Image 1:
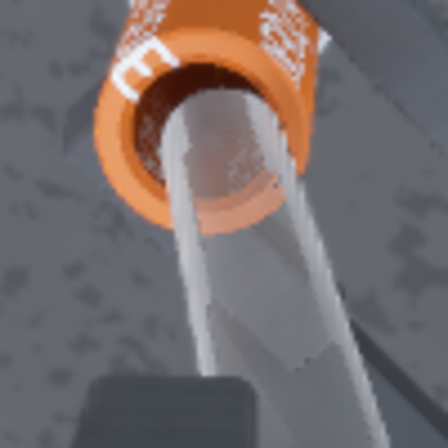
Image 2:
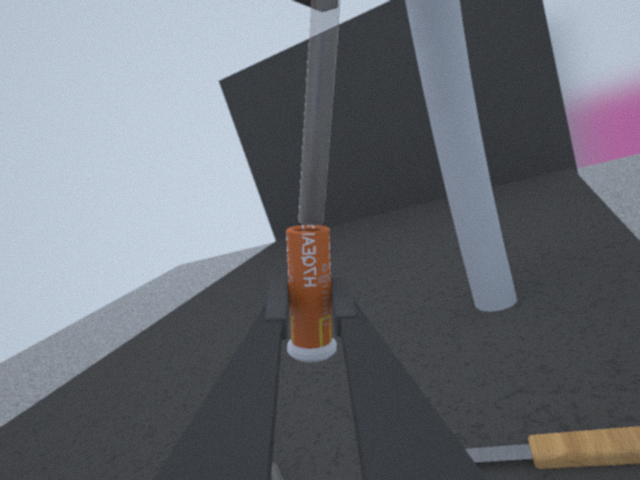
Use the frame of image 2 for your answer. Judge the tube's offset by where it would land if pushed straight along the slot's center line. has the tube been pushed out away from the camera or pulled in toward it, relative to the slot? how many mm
pulled in toward the camera, 1 mm

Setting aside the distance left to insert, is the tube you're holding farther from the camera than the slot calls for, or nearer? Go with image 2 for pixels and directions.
Nearer

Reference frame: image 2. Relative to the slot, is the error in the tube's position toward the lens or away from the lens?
Toward the lens

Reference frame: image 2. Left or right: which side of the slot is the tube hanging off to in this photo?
right

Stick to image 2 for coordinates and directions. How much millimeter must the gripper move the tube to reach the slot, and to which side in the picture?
1 mm to the left

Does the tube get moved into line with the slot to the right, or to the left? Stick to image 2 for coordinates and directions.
left

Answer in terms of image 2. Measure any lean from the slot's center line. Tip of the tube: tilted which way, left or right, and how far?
5.5° to the left

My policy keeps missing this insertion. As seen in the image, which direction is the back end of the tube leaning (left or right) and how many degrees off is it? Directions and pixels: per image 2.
Right, 5.5 degrees

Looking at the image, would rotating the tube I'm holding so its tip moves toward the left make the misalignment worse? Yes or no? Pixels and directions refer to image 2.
Yes

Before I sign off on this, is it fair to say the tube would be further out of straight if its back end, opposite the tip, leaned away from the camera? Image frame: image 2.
No

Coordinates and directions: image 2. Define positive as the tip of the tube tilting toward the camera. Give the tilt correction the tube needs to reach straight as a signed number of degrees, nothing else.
5.6

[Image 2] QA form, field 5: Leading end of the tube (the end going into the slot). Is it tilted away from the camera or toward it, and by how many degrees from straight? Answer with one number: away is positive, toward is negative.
5.6°
